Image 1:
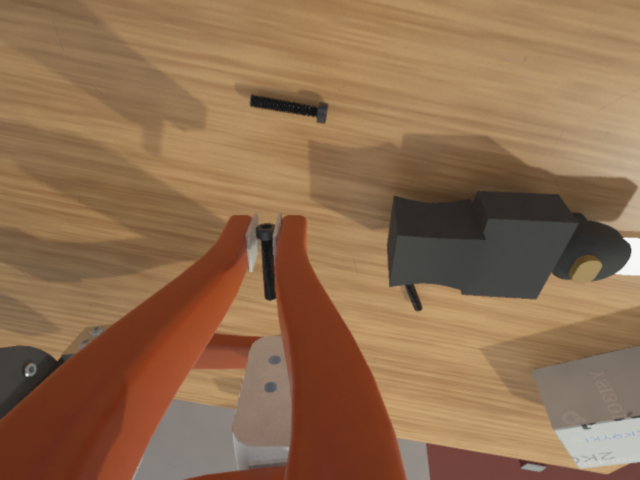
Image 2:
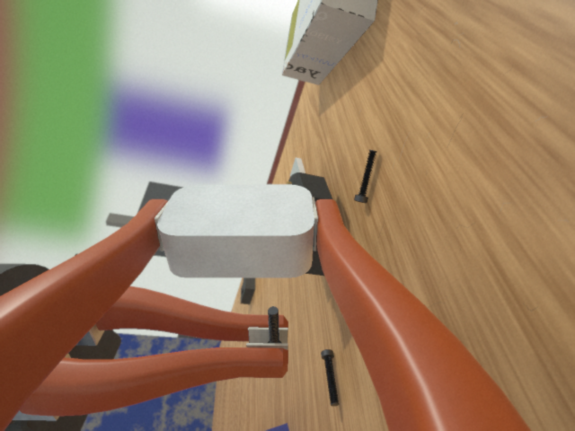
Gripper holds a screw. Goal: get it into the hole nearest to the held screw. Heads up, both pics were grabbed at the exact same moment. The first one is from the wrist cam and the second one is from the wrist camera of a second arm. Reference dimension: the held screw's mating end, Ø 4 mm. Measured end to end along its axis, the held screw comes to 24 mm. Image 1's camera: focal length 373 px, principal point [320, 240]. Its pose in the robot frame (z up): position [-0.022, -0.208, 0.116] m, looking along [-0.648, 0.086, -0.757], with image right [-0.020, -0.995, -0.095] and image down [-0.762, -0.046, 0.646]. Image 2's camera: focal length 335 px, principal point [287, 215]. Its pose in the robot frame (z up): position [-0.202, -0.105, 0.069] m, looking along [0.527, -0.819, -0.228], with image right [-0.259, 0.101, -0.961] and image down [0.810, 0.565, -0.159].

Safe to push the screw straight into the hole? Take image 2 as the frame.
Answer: Yes. It's lined up and straight, so guide it straight in.
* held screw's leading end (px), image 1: [270, 297]
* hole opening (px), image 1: [274, 359]
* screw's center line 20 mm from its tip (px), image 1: [267, 238]
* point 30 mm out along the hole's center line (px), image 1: [270, 283]
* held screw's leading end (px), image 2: [273, 310]
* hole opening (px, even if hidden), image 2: [271, 257]
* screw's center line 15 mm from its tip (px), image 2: [274, 336]
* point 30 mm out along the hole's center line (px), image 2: [273, 319]
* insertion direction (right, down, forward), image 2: [0.00, -0.82, -0.57]
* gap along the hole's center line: 25.1 mm
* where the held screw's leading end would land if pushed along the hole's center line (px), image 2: [271, 257]
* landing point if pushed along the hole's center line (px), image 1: [274, 359]
